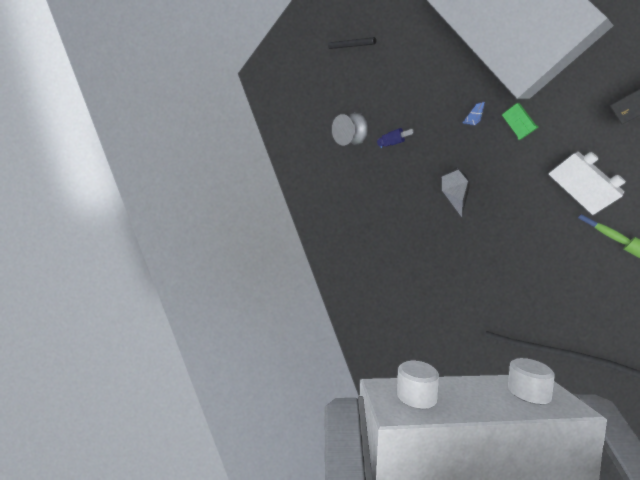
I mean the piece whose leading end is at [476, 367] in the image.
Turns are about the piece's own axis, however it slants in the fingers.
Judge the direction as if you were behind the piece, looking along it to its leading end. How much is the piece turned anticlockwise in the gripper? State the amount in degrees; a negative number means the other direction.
-4.0
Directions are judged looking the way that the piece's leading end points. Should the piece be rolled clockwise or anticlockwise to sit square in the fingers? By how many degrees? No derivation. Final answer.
Anticlockwise, 4.0°
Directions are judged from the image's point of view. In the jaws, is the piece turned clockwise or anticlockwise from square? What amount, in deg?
Anticlockwise, 4.0°
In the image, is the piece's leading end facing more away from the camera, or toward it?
Toward
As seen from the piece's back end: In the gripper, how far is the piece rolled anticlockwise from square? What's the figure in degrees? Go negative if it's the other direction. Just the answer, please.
-4.0
